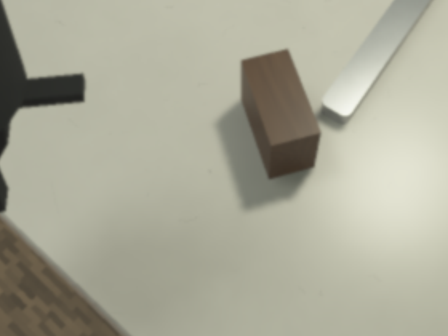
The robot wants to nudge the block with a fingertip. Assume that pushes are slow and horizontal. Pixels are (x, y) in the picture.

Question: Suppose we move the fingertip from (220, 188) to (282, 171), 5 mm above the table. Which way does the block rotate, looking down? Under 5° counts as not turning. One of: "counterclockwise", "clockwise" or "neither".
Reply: counterclockwise
